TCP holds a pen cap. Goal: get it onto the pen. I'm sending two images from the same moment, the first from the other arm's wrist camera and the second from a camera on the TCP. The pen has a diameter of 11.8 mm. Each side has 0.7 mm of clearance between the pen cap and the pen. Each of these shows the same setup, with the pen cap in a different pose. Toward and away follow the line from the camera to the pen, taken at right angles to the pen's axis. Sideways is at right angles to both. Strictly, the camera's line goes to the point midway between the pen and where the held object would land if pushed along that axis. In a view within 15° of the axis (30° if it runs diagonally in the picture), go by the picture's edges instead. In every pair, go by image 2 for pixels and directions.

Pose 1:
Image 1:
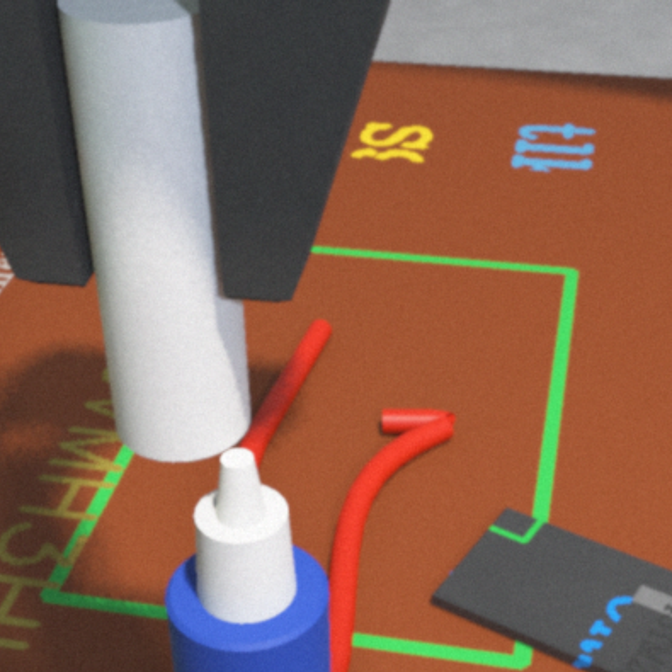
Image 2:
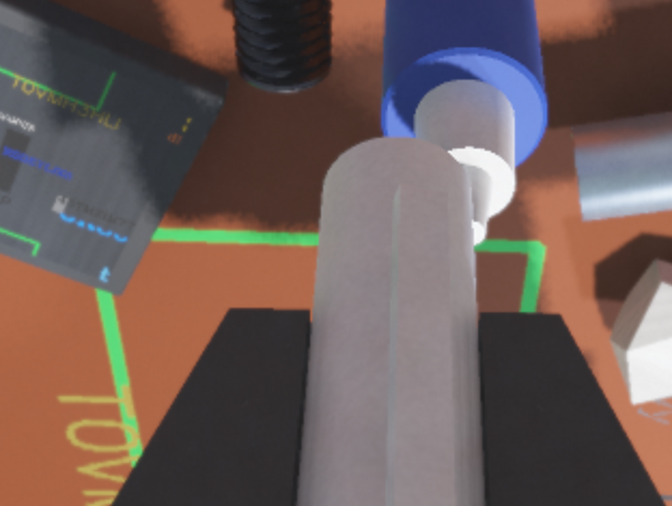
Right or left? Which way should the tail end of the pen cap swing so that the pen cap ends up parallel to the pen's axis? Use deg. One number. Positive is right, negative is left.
0
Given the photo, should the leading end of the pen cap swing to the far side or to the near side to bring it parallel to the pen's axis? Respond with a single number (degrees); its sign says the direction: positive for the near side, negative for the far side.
0
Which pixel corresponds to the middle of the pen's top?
(468, 233)
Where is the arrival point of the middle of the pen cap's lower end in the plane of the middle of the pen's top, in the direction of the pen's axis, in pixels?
(397, 193)
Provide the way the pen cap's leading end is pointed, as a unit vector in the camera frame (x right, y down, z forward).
[0.02, -0.73, 0.68]
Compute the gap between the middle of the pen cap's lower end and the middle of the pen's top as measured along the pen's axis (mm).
0.2

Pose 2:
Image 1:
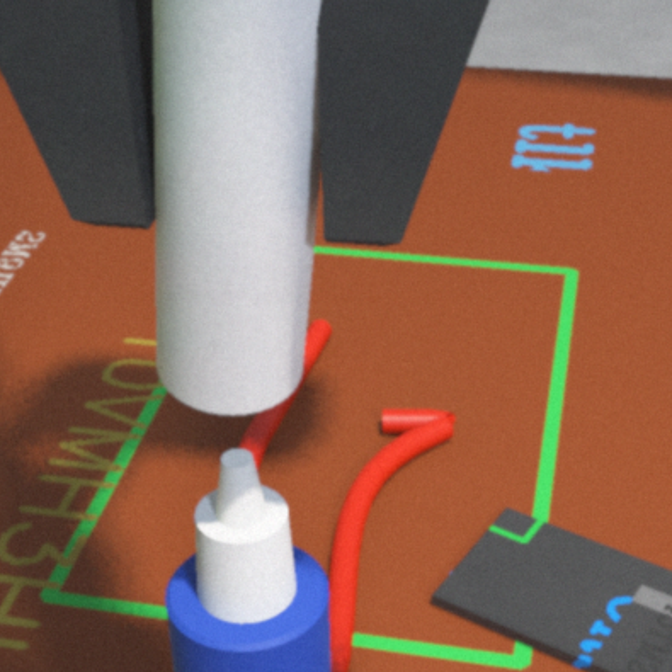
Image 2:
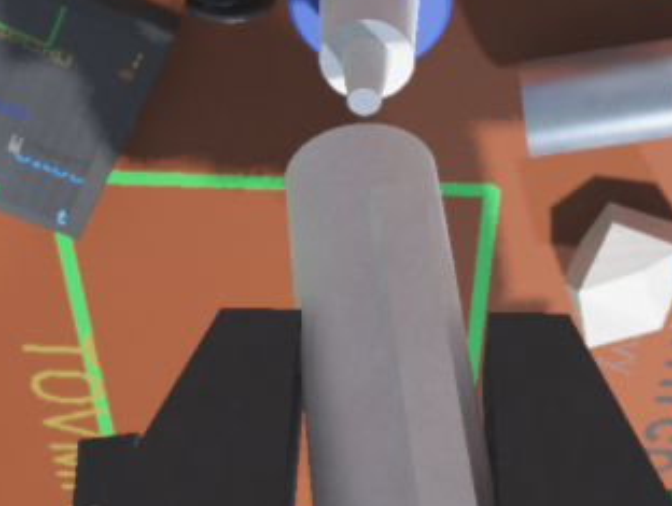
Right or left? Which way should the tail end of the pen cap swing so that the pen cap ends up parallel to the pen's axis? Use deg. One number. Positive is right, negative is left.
-8
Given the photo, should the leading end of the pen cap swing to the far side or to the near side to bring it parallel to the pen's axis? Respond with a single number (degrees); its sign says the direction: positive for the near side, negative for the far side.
-7
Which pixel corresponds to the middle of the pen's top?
(364, 101)
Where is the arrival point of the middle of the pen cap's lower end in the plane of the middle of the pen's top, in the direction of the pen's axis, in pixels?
(364, 102)
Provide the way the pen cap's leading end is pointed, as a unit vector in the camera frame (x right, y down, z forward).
[-0.11, -0.81, 0.57]
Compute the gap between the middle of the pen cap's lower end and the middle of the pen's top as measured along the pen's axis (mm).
12.6

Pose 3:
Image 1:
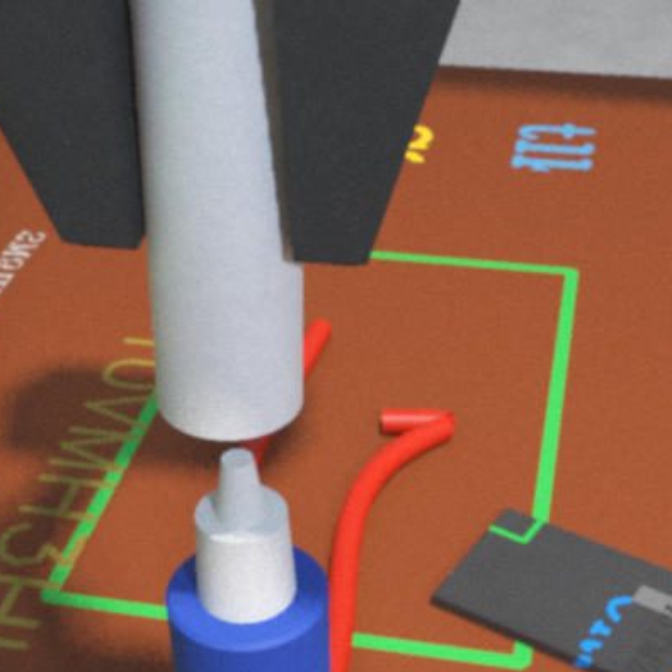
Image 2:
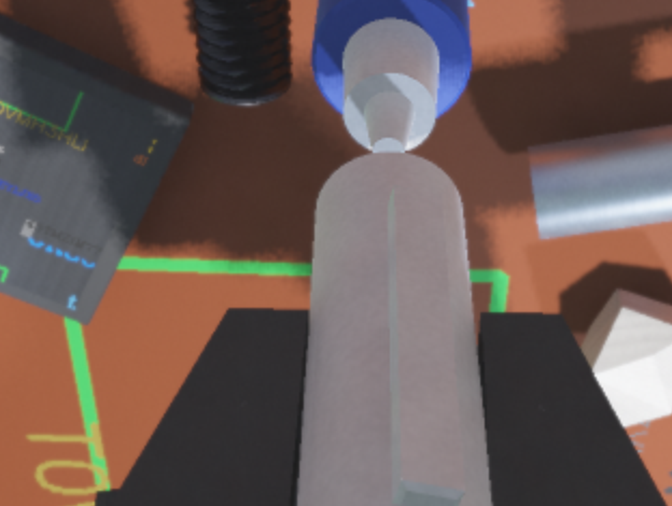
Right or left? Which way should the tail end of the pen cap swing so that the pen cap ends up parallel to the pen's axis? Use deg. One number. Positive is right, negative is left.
-2
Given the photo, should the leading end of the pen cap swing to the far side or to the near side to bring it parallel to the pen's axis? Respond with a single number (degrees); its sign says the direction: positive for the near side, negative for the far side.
2
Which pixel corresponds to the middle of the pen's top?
(388, 151)
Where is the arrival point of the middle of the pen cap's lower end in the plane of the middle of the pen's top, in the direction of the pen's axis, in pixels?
(390, 164)
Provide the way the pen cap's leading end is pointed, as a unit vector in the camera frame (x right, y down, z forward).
[-0.01, -0.64, 0.77]
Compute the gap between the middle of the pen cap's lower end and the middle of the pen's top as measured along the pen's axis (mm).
9.2

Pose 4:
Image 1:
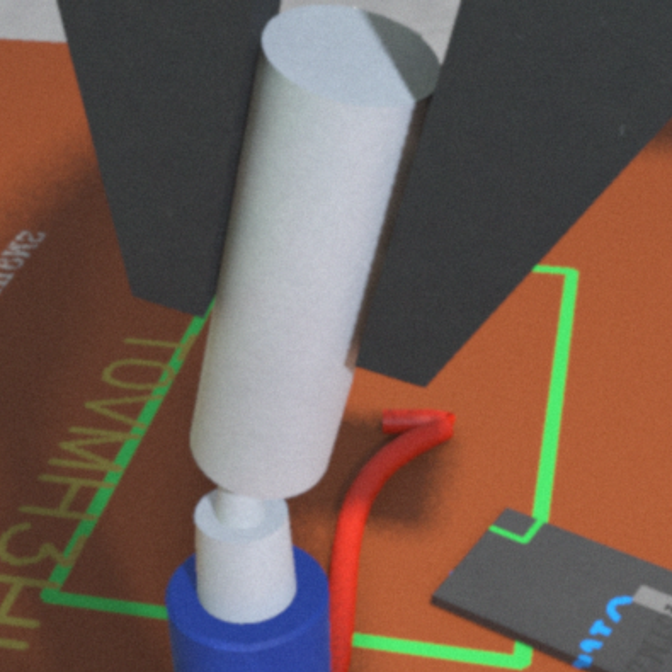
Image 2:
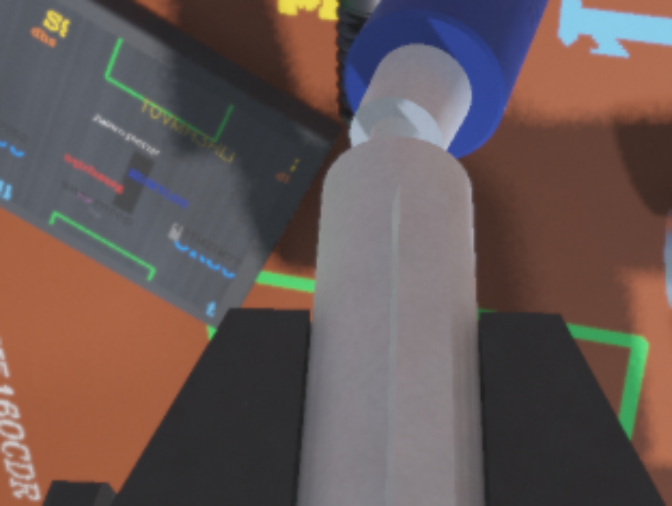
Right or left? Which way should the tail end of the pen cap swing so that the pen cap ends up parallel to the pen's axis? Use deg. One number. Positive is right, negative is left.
-16
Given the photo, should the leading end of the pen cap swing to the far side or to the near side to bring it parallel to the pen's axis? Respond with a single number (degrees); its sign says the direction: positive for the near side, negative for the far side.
-2
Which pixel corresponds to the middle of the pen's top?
(377, 177)
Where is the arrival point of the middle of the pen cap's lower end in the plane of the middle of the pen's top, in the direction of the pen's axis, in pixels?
(402, 183)
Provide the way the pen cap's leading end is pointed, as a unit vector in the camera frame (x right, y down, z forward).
[0.02, -0.73, 0.68]
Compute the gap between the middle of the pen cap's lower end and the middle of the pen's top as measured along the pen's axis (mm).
2.2

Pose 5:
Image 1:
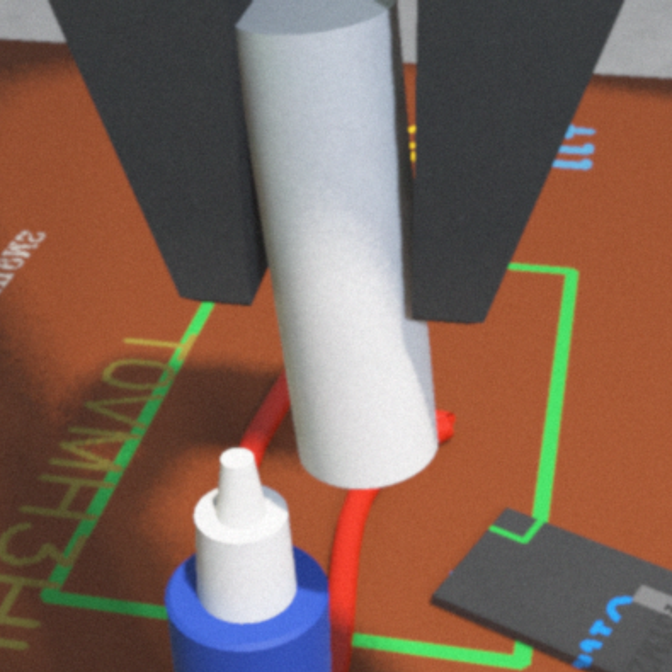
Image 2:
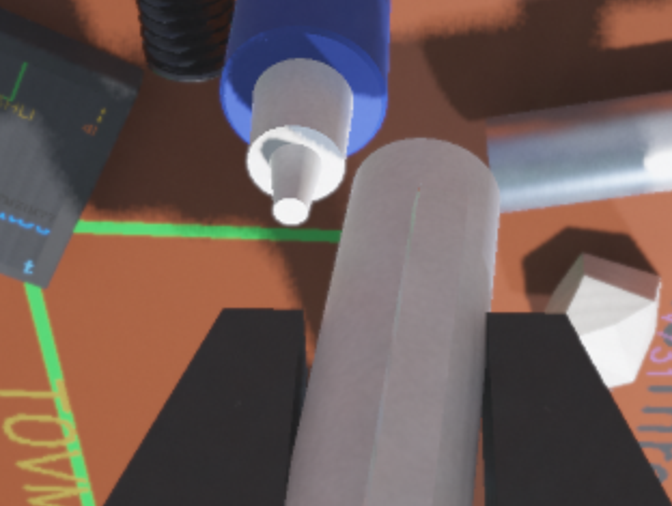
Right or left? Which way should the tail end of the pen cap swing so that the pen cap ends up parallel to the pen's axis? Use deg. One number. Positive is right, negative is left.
6
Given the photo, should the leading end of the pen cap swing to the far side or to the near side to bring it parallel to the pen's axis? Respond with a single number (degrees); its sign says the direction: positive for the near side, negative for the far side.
0
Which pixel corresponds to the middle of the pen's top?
(290, 211)
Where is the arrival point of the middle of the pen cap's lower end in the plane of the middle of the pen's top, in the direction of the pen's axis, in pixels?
(426, 190)
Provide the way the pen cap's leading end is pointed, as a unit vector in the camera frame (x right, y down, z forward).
[0.12, -0.72, 0.68]
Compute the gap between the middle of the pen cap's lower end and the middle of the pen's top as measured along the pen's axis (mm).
0.9
